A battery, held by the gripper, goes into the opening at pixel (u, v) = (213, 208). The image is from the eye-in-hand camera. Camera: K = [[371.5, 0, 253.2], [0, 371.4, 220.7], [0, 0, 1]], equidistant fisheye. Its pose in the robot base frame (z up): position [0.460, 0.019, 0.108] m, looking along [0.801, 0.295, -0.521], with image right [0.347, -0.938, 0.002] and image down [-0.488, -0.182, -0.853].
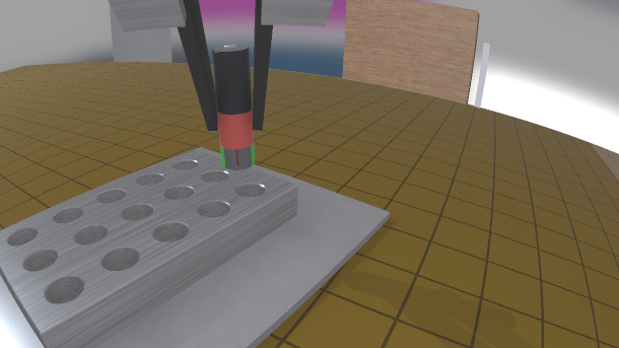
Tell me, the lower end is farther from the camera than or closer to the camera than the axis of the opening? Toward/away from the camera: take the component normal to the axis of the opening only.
Closer

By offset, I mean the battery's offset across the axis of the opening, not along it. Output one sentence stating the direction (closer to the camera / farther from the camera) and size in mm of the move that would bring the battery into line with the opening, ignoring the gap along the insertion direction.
Move it 1.9 mm farther from the camera.

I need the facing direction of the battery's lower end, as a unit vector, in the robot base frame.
[0.09, -0.01, -1.00]

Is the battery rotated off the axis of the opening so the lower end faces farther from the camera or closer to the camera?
Farther

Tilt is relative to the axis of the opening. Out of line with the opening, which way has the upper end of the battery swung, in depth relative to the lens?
Toward the lens

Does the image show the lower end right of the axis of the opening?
Yes

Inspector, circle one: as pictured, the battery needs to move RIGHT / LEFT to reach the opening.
Left

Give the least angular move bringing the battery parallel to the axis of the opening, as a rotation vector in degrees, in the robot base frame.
[1, 5, 0]

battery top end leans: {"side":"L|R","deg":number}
{"side":"L","deg":2.9}

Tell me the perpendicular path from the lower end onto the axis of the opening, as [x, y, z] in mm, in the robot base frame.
[-3.2, 11.5, 0.0]

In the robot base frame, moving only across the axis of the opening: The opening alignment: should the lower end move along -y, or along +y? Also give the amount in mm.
+y, 11.5 mm
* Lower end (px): [238, 163]
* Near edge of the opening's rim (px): [213, 216]
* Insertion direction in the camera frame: [0.00, 0.85, 0.52]
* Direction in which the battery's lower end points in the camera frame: [0.04, 0.81, 0.59]
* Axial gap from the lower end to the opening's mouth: 23.1 mm
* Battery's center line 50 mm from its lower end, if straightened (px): [236, 46]
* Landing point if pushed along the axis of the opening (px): [239, 209]
